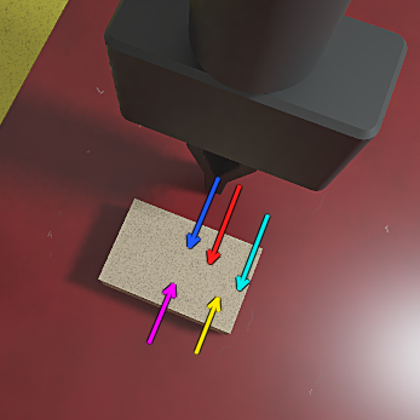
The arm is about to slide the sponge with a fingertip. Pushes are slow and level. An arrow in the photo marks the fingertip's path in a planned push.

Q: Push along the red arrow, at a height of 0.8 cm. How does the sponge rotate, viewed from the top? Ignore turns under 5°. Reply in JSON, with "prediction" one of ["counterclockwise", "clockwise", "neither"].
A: {"prediction": "clockwise"}

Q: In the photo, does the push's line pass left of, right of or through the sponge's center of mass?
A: Right of it

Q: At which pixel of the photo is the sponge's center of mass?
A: [180, 267]

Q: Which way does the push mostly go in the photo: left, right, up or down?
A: down

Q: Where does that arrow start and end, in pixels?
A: From [239, 186] to [210, 262]
